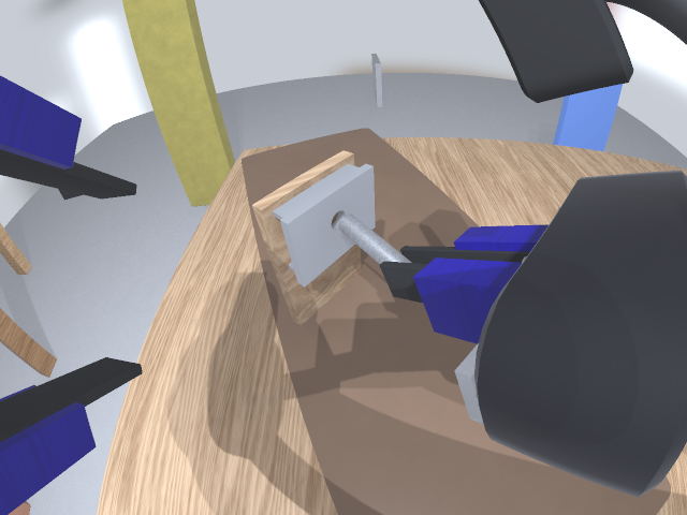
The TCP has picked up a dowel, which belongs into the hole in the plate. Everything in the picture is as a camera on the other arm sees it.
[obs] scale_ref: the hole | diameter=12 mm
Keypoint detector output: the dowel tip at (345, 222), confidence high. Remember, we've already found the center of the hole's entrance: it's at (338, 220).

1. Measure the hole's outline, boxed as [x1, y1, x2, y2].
[331, 210, 345, 229]
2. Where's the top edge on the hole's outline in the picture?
(343, 211)
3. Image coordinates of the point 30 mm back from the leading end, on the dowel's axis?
(384, 253)
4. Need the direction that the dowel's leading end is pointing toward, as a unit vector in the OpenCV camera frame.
[-0.66, -0.60, 0.46]
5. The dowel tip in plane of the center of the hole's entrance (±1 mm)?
no
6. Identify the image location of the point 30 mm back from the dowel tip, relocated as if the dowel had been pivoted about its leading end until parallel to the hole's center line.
(389, 244)
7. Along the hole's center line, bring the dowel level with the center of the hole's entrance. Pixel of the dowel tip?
(338, 218)
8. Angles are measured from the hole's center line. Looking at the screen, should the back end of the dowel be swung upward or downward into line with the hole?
upward
